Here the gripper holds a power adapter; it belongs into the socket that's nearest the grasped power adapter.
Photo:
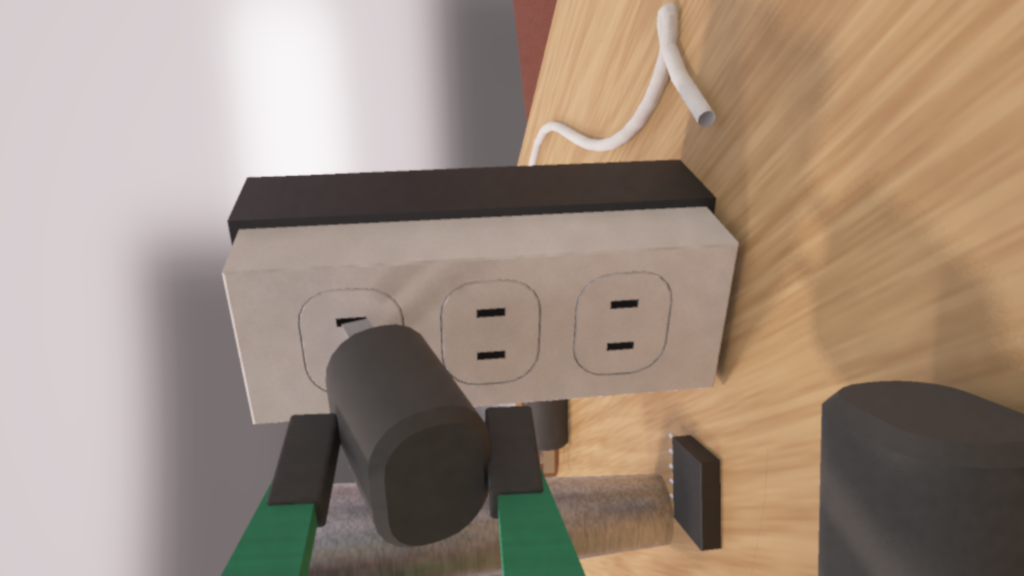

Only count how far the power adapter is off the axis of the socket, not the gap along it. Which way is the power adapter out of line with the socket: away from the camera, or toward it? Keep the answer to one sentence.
It is out of line toward the camera.

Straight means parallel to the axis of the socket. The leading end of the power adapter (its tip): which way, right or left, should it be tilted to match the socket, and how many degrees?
Right, 17°

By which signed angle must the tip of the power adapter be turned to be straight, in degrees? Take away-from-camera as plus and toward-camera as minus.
-5°

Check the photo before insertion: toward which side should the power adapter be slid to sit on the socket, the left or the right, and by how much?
The left, 0.9 mm
